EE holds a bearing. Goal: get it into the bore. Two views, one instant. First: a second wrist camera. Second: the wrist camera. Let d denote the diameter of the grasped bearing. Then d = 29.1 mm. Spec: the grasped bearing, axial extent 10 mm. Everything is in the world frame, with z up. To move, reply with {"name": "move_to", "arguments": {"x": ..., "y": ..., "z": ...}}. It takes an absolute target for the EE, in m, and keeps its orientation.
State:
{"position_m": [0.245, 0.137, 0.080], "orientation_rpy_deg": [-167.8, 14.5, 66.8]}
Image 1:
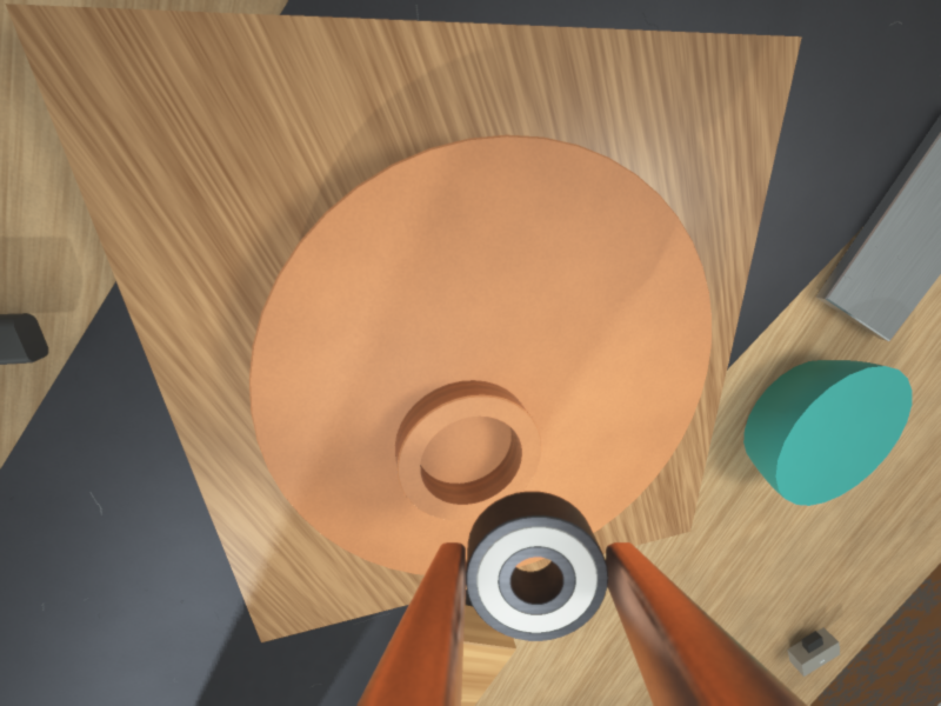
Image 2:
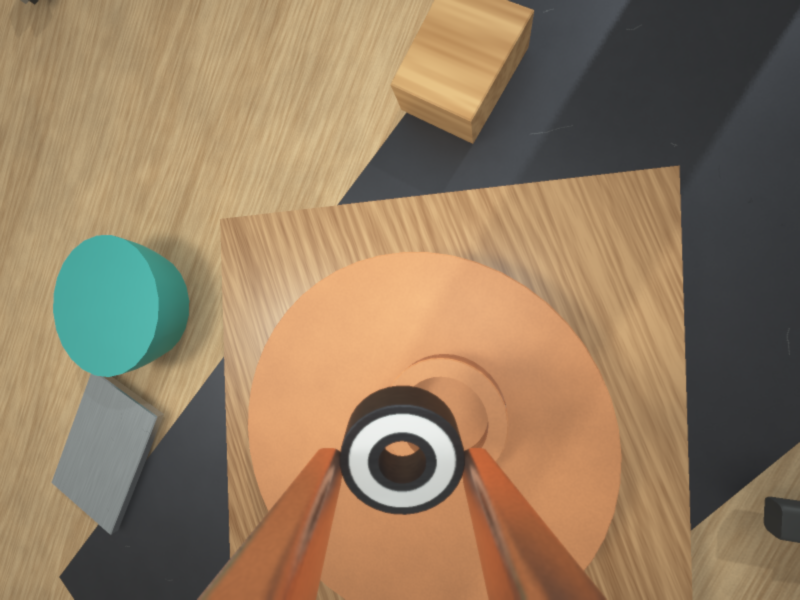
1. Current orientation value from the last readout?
[-167.8, 14.5, 66.8]
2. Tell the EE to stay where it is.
{"name": "move_to", "arguments": {"x": 0.245, "y": 0.137, "z": 0.080}}
